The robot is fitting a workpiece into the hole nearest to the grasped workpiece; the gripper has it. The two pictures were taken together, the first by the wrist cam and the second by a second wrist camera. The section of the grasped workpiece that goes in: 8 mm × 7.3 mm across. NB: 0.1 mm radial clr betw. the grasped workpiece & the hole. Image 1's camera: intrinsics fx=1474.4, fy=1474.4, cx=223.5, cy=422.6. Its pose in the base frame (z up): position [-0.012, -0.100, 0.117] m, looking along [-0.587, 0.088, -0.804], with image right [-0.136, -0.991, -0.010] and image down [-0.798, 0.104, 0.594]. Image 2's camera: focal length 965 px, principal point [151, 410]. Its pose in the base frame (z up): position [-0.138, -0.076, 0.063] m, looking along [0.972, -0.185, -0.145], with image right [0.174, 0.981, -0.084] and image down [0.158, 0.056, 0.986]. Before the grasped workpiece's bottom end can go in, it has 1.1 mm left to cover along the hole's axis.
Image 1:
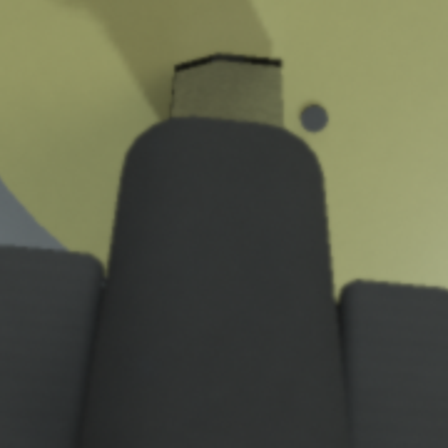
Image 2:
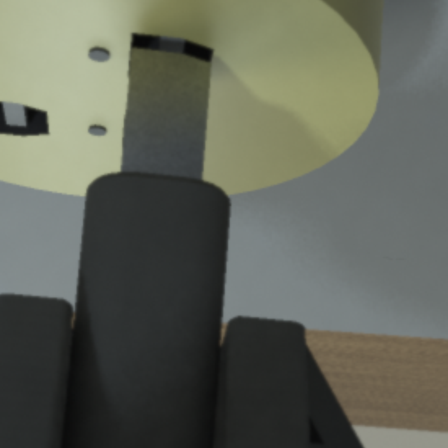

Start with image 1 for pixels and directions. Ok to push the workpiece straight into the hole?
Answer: Yes. It's lined up and straight, so push it straight in.

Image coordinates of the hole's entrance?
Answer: [223, 108]

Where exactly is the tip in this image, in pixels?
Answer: [223, 113]

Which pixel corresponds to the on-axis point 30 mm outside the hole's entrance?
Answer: [218, 336]

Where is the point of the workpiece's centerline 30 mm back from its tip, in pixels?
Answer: [217, 346]

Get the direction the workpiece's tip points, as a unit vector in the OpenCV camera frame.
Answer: [0.01, -0.60, 0.80]

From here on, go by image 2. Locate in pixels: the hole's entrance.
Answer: [170, 60]

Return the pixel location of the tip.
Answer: [169, 71]

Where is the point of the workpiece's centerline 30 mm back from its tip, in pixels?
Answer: [142, 390]

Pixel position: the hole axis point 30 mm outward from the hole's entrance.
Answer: [142, 378]

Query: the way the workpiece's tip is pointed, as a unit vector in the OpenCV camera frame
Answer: [0.08, -0.99, 0.15]

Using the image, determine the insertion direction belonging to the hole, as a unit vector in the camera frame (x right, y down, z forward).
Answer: [0.08, -0.99, 0.15]

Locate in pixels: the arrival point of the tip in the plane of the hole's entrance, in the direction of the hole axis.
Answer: [169, 61]

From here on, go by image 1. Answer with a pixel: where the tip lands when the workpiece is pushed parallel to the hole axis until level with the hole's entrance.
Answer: [223, 106]
